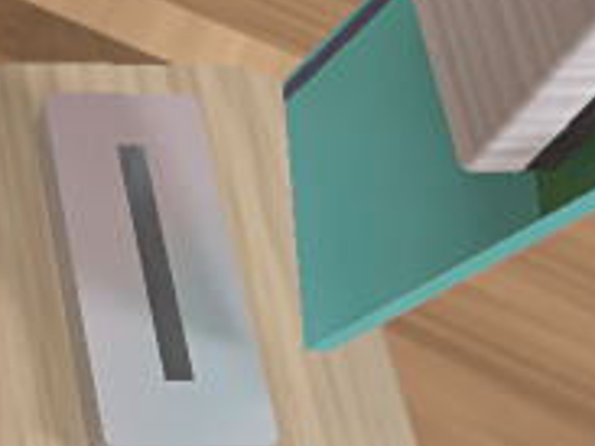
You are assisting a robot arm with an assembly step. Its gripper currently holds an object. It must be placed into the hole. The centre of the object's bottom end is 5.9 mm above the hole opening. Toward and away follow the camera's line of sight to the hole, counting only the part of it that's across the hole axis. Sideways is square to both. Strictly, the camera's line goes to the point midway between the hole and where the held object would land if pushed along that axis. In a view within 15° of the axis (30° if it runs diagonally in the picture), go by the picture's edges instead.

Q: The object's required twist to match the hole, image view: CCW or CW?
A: CCW
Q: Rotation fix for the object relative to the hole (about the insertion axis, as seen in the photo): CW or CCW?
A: CCW
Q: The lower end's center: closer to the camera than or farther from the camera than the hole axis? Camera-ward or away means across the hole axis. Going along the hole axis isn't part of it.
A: farther
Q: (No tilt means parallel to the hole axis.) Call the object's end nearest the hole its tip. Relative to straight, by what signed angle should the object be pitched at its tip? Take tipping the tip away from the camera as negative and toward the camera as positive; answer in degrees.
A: +8°
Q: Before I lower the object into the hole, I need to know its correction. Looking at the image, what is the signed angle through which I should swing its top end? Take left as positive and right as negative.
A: 8°
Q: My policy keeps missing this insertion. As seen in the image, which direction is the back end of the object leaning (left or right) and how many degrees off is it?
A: Right, 8 degrees
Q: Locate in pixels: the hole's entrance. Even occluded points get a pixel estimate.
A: (153, 257)
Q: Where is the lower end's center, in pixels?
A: (303, 214)
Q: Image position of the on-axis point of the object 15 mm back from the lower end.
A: (427, 119)
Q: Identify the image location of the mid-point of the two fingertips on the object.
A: (533, 34)
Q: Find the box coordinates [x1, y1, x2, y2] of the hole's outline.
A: [116, 145, 194, 381]
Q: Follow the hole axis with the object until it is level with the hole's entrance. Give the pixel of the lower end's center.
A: (268, 255)
